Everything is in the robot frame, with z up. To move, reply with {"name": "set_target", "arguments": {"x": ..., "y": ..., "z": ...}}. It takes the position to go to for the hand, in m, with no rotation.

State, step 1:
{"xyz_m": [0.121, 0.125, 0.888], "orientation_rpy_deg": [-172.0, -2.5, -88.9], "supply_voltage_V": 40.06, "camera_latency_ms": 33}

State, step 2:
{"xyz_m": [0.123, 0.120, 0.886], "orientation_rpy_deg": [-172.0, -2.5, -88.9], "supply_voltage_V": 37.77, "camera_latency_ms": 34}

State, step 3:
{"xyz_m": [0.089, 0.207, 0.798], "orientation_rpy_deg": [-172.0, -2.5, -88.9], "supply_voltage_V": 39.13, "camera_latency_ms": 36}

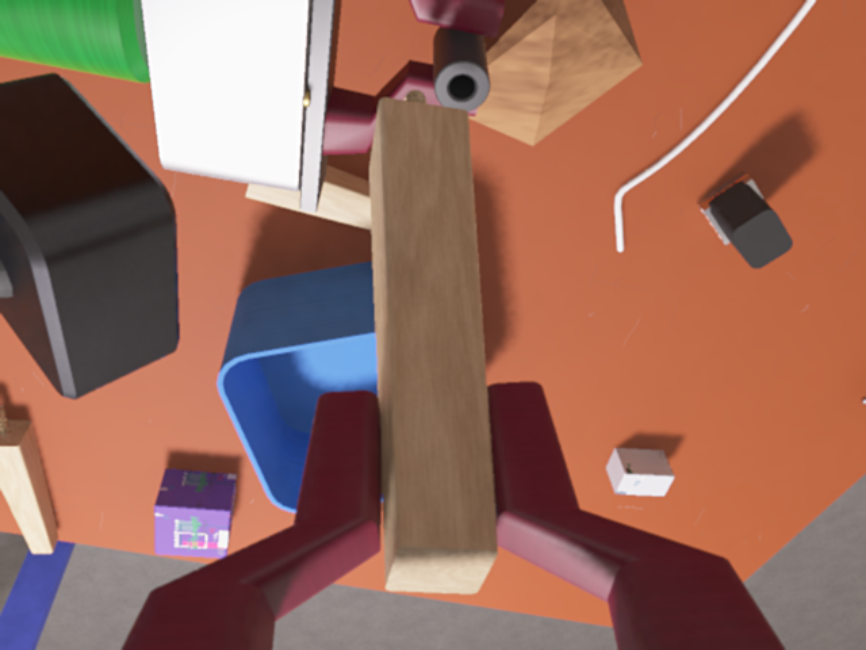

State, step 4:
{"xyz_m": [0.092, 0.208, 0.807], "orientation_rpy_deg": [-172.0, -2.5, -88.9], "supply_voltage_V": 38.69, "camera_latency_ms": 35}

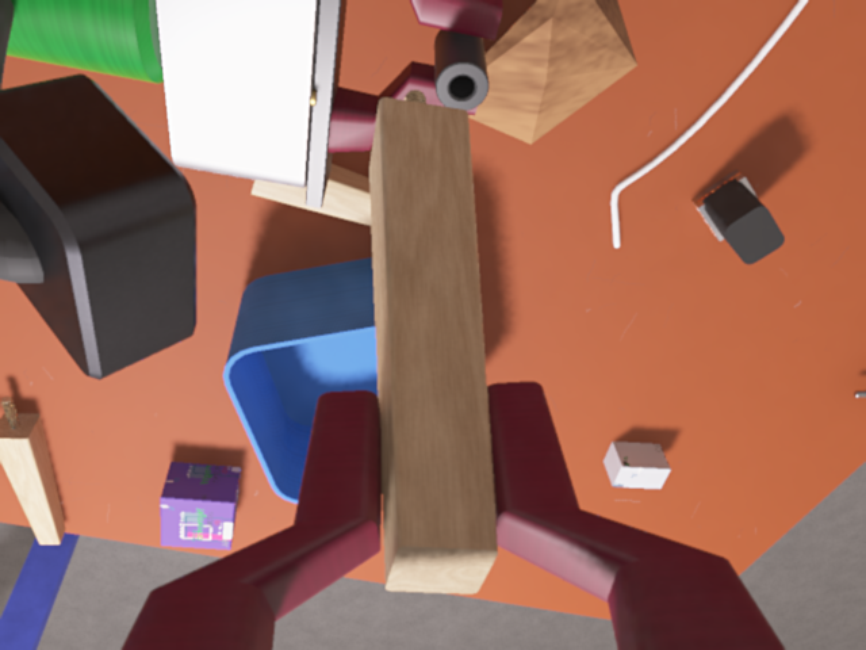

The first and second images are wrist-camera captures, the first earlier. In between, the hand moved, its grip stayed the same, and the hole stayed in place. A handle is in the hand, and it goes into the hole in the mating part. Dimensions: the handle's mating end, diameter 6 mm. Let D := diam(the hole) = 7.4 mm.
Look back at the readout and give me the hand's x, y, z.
[0.092, 0.208, 0.807]
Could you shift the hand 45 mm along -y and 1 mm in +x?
{"name": "set_target", "arguments": {"x": 0.093, "y": 0.163, "z": 0.807}}
